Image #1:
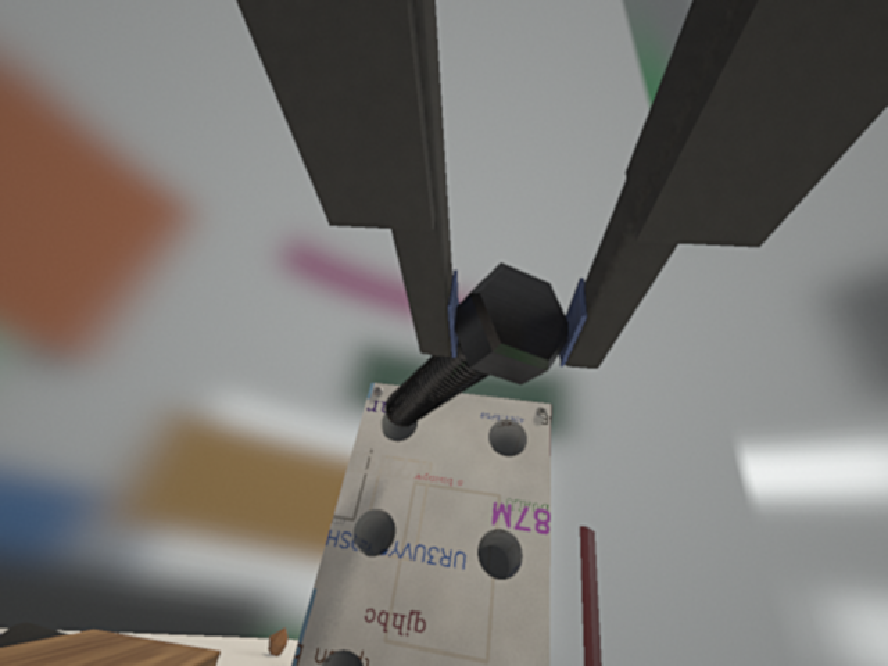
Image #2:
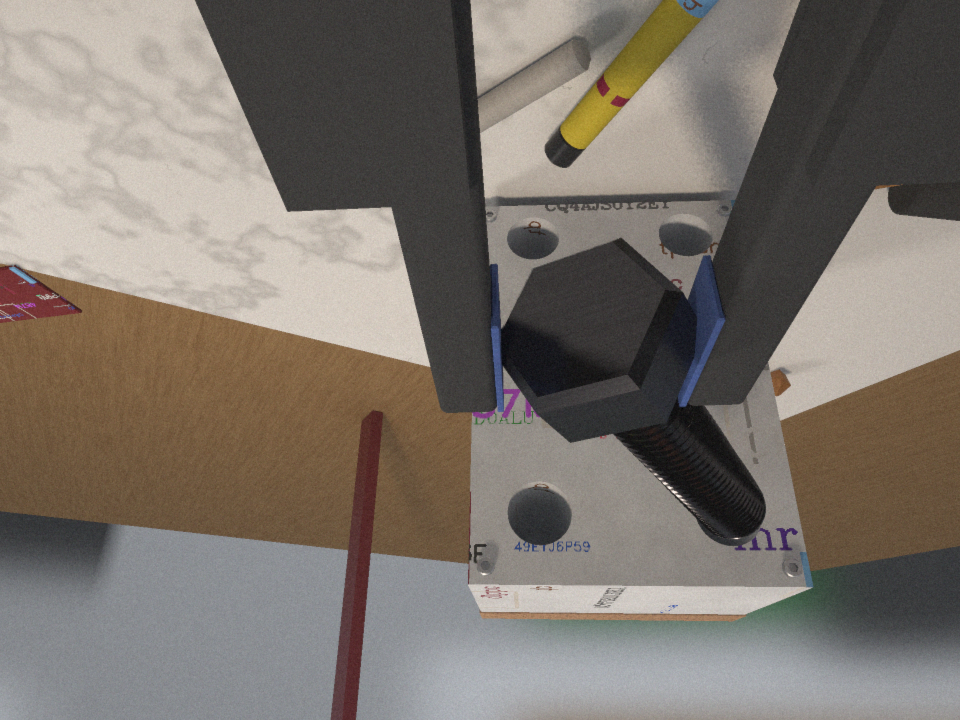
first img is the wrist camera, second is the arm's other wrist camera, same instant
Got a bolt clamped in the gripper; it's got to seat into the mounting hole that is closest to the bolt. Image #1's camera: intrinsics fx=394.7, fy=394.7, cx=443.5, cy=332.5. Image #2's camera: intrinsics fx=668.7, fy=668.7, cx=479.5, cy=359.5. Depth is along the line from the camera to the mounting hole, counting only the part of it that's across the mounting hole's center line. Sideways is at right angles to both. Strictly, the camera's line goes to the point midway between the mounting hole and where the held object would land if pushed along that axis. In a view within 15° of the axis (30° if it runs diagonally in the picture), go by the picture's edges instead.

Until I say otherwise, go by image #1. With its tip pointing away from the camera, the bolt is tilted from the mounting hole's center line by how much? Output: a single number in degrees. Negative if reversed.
+18

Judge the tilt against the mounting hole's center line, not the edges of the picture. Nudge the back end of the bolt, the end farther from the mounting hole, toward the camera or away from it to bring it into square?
Away from it

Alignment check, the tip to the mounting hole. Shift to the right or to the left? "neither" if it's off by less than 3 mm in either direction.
Left

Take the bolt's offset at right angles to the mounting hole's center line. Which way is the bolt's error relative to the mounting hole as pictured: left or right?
Right

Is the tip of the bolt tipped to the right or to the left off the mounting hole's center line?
Left

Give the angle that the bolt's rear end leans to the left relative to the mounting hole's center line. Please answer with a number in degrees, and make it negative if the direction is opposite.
-21
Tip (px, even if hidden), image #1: (401, 409)
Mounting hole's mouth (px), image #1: (399, 423)
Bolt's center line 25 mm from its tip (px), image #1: (418, 396)
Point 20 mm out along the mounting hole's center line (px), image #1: (393, 408)
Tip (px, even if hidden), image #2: (732, 507)
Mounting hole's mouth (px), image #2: (728, 513)
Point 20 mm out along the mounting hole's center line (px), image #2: (746, 496)
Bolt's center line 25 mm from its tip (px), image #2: (710, 481)
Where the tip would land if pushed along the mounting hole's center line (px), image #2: (718, 520)
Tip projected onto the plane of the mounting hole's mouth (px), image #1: (405, 420)

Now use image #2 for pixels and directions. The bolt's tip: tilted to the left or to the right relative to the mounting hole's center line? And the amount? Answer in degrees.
Right, 27°

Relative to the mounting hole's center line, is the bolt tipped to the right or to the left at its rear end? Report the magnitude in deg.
Left, 27°
